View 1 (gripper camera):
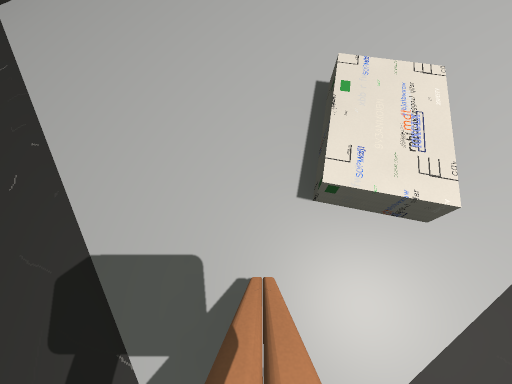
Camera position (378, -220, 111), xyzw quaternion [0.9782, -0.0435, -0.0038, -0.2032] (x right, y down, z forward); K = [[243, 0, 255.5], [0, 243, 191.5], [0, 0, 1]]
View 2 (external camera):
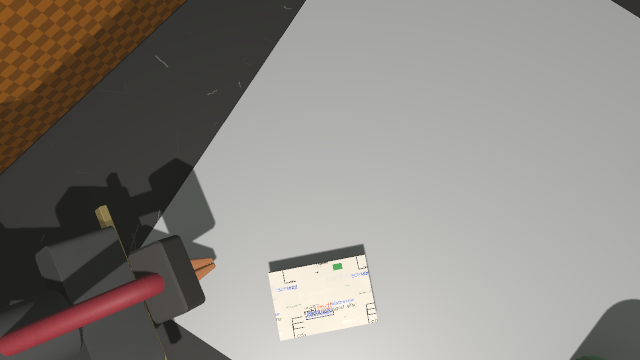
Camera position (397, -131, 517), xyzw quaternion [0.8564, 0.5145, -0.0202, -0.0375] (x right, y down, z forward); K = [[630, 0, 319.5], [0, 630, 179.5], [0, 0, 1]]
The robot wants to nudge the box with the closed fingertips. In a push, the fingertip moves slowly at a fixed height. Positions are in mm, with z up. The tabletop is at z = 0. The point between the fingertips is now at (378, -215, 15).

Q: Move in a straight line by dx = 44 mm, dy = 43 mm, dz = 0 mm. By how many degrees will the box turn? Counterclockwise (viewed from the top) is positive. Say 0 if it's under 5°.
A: 0

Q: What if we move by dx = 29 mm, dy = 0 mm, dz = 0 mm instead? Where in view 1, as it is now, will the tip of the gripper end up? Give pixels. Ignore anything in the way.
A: (339, 275)

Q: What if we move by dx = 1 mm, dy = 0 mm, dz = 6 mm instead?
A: (264, 281)

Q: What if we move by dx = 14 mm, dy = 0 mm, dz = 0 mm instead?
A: (299, 279)

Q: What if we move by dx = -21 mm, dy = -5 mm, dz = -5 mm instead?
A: (207, 302)
